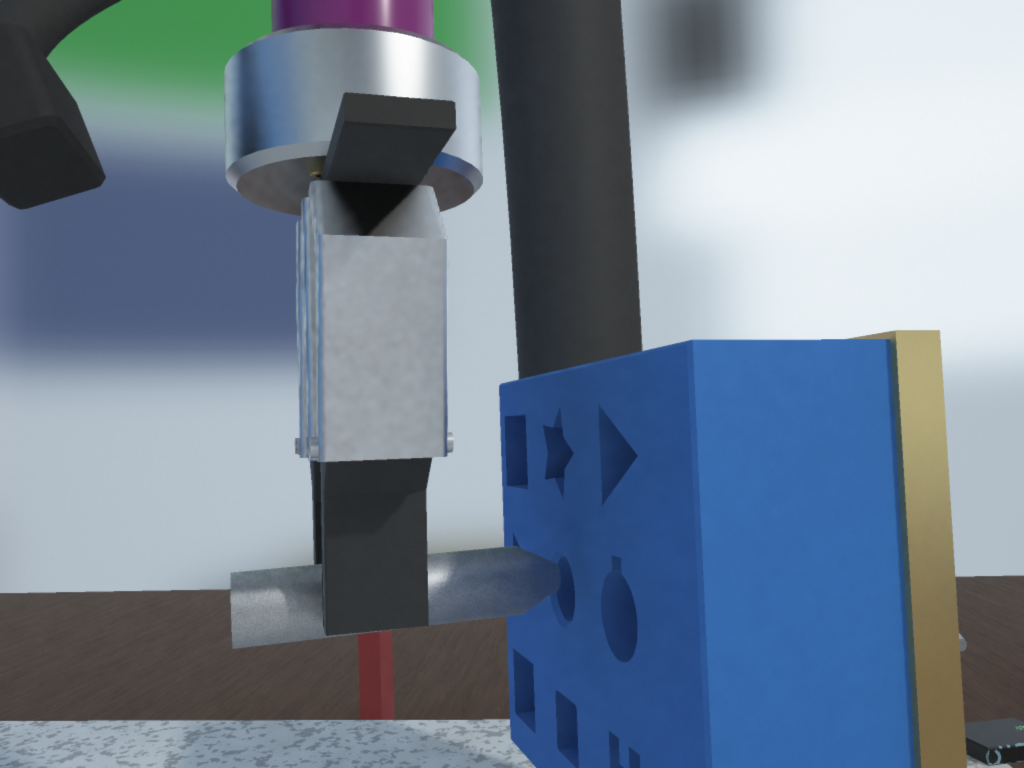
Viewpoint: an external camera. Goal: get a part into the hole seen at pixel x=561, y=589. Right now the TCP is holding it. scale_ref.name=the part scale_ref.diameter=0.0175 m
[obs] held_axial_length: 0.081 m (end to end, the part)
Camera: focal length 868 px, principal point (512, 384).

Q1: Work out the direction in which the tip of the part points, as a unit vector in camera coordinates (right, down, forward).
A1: [0.95, -0.03, 0.30]
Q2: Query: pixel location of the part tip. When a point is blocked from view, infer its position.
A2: (555, 575)
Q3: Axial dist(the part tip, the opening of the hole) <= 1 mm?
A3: no
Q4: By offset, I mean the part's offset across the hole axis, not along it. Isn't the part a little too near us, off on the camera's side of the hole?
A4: Yes
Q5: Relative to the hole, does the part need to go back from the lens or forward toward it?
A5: Back from the lens, 12.9 mm.
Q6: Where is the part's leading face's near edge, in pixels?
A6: (560, 575)
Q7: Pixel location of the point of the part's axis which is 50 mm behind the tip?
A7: (365, 596)
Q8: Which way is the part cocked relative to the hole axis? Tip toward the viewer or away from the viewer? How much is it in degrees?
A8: 0°
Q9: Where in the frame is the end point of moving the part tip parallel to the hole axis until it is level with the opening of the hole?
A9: (576, 574)
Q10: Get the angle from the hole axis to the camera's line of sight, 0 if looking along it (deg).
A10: 71°
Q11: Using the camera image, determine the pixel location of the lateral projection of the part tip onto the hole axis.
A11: (541, 591)
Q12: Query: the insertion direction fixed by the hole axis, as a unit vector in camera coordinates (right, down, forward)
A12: [0.96, -0.02, 0.29]
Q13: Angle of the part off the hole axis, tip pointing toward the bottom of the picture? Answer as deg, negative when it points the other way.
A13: -1
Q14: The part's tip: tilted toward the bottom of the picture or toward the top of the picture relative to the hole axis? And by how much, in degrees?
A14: up, 1°
